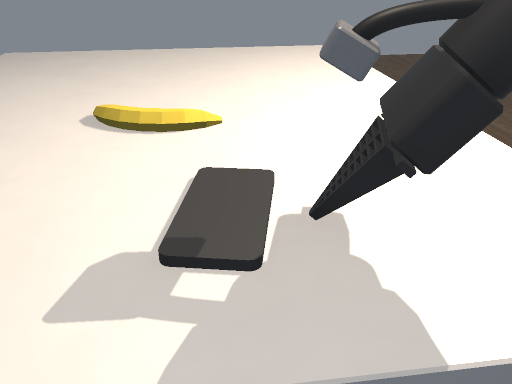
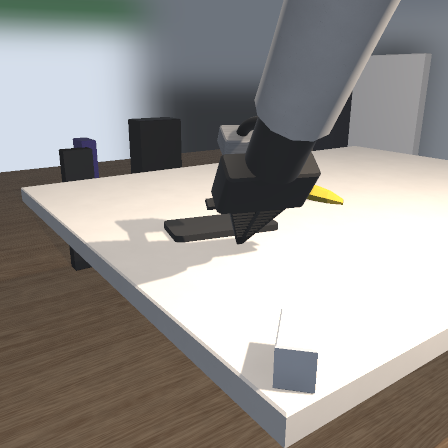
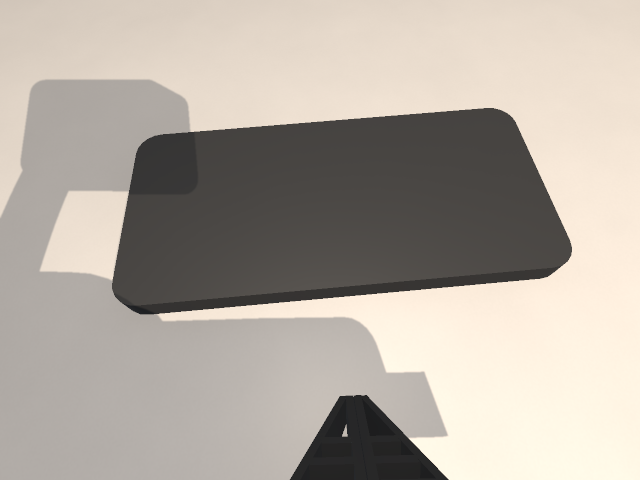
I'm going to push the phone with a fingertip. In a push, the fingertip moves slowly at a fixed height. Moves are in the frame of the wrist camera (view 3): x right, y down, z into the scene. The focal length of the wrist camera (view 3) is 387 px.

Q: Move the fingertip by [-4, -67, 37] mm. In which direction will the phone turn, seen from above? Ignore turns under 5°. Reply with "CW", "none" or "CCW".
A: none
